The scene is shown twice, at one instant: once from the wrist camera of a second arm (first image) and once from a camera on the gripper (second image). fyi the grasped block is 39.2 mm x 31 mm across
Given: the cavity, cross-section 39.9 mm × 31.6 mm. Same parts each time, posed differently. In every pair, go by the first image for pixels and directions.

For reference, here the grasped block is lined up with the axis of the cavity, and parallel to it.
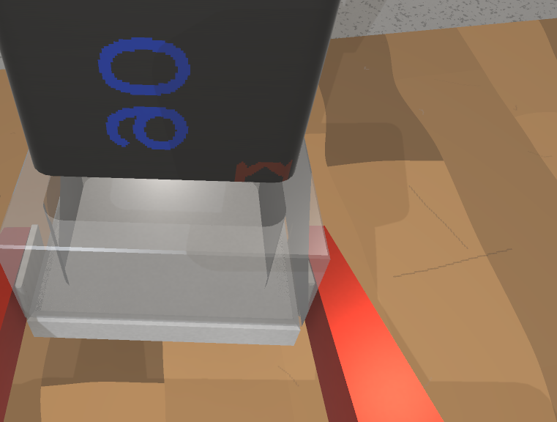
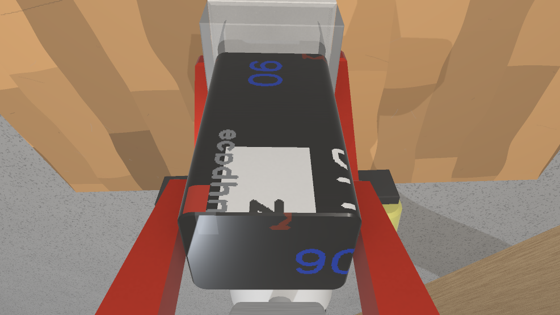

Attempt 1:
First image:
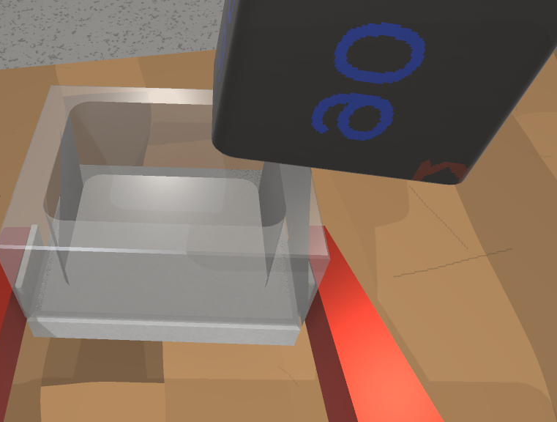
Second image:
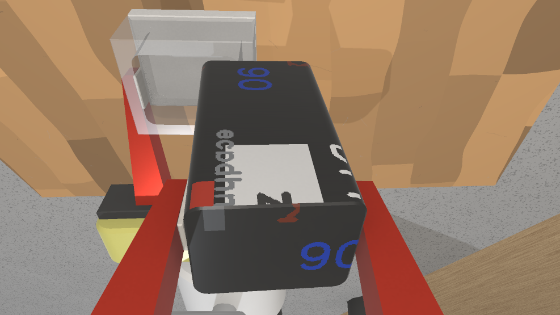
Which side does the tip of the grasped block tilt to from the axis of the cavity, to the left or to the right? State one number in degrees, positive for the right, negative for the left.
-5
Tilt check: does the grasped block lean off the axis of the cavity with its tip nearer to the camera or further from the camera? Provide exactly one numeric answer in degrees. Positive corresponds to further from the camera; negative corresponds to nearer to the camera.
-5
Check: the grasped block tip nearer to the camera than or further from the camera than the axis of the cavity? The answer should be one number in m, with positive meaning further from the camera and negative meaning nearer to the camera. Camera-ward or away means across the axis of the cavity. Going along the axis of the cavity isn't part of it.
+0.0067
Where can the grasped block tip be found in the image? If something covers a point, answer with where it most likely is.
[326, 115]
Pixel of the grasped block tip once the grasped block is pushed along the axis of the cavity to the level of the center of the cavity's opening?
[315, 151]

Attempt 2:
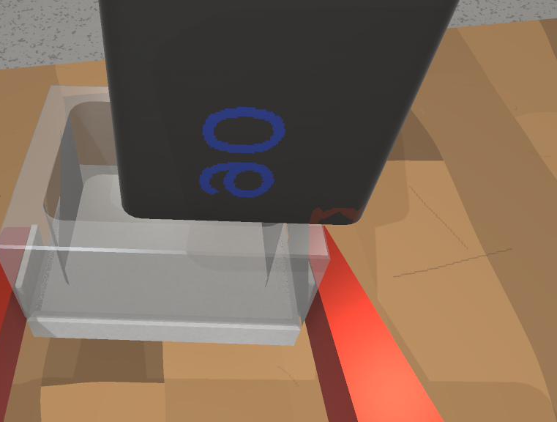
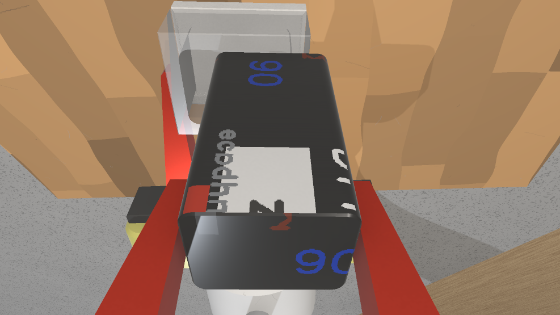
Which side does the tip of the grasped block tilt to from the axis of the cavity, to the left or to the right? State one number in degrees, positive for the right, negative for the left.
0
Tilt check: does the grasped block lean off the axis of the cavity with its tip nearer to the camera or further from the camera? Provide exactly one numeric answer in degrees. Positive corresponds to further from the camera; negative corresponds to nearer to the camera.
0
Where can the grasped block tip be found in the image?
[237, 158]
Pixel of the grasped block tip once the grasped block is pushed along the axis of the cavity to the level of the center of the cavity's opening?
[237, 158]

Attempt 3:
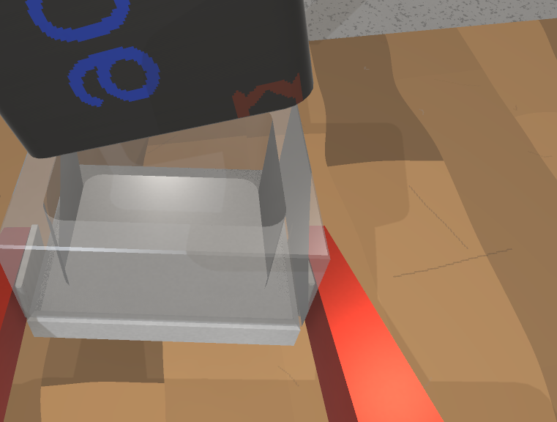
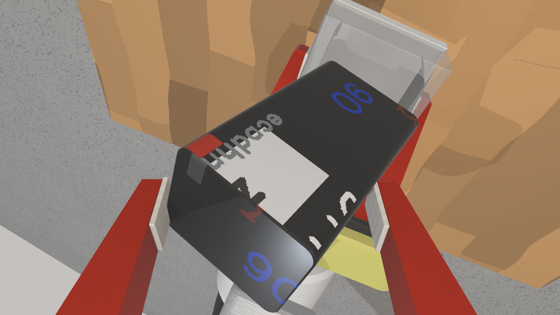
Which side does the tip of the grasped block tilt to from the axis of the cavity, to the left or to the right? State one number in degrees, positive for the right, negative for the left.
+18
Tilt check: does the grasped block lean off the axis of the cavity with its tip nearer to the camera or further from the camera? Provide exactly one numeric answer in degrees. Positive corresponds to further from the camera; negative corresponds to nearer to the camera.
0
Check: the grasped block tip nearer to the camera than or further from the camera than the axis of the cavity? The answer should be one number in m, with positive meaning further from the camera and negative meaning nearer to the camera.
-0.0023
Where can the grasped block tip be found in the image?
[167, 66]
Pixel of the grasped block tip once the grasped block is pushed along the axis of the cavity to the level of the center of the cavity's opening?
[167, 165]

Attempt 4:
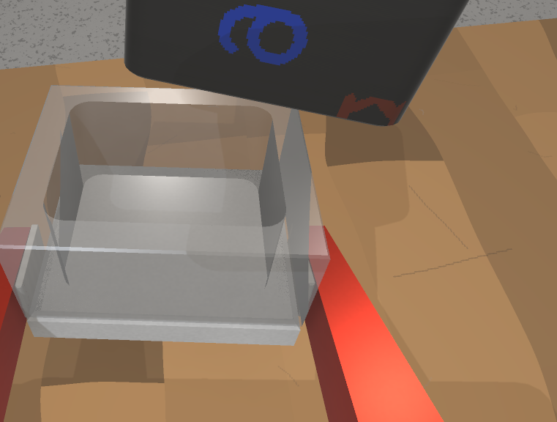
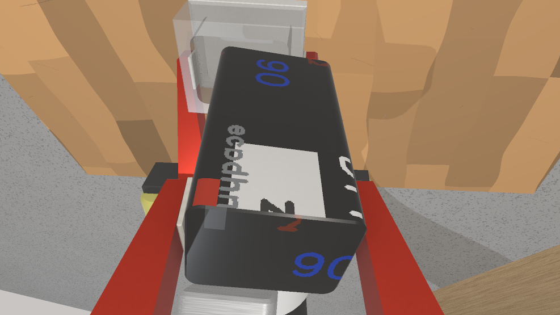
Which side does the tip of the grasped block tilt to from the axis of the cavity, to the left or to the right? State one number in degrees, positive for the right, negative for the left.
-6
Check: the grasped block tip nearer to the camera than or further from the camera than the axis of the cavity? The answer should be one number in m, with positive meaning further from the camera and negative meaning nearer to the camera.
+0.0056
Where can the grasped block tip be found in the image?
[266, 46]
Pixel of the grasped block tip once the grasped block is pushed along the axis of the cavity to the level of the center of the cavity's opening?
[250, 142]

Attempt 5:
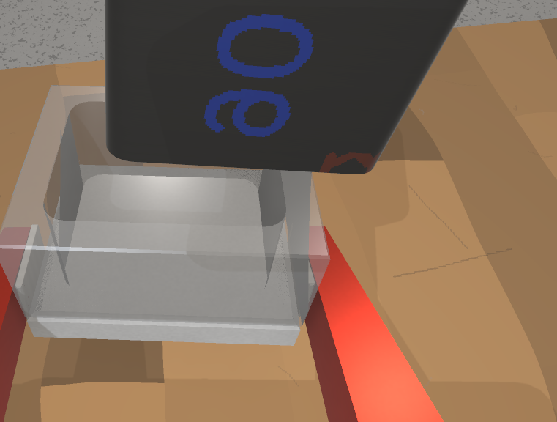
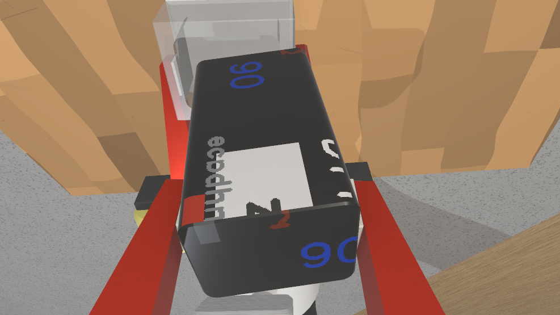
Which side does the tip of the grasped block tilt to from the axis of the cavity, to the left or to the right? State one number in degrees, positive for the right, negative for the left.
-6
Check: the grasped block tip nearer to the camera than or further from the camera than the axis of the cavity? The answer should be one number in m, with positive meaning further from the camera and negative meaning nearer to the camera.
-0.0002
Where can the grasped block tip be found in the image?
[234, 103]
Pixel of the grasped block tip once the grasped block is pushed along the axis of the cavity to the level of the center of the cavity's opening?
[227, 160]
